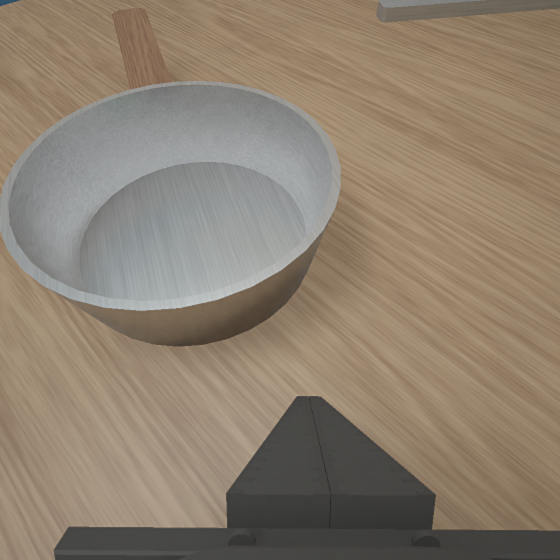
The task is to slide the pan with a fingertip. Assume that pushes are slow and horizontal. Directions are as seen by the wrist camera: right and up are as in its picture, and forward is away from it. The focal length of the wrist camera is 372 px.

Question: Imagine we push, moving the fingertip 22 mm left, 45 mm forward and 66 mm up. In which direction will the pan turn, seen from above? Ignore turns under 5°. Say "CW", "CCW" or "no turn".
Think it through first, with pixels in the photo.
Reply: The push goes from (308, 414) to (254, 241).
In the photo, it goes mostly up.
The center of mass is at (186, 204). Projected to the push's height, it's at (189, 215).
The push's line passes right of the center of mass.
Pushing up, right of the center of mass, turns it counterclockwise.
Answer: CCW

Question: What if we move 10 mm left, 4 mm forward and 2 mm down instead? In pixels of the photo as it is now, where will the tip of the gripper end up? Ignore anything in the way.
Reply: (279, 416)
